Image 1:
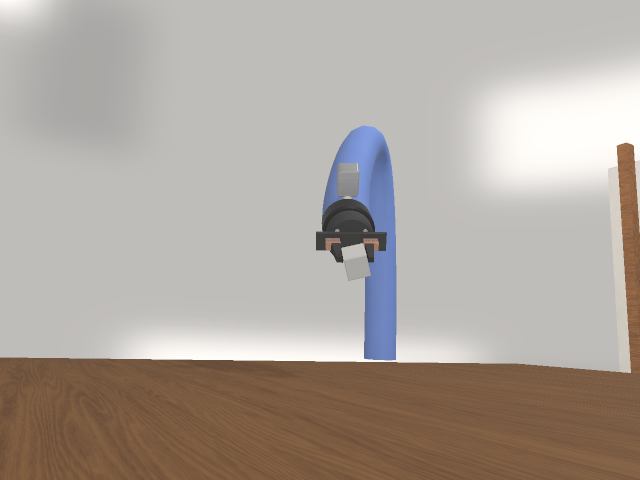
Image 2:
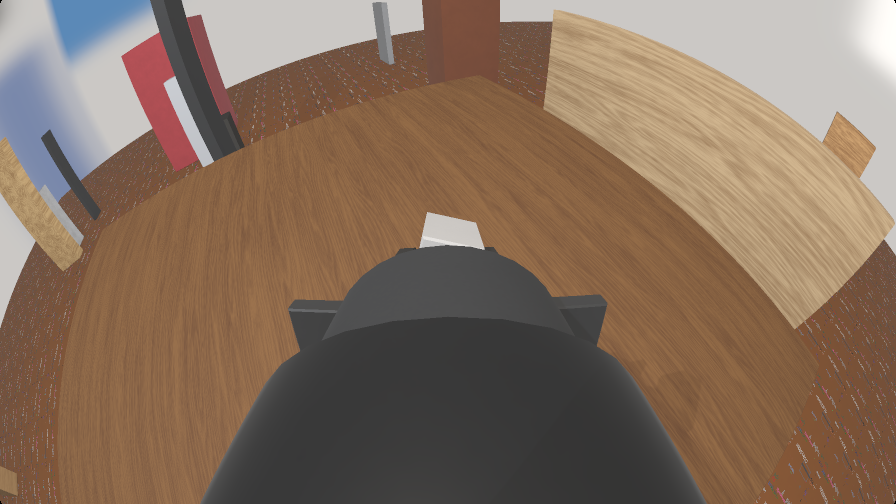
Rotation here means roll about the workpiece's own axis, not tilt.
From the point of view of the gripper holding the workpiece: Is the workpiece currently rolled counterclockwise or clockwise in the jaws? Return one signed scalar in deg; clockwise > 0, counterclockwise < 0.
14
